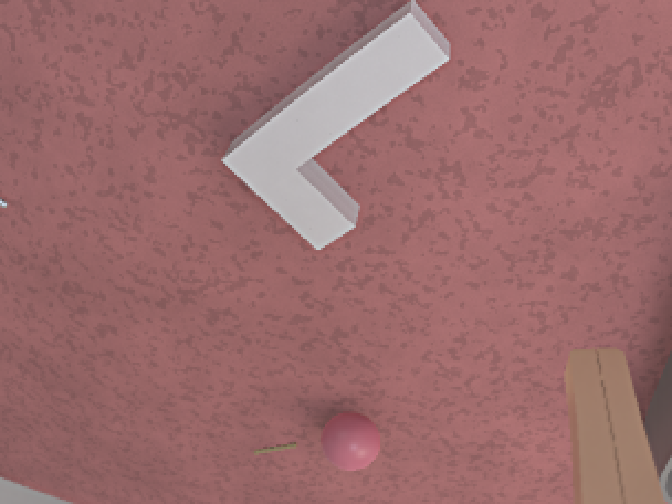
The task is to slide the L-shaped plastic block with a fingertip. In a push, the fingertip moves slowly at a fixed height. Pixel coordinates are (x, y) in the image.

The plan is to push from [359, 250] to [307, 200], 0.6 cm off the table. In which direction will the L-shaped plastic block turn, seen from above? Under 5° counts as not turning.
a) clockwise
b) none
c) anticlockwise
a
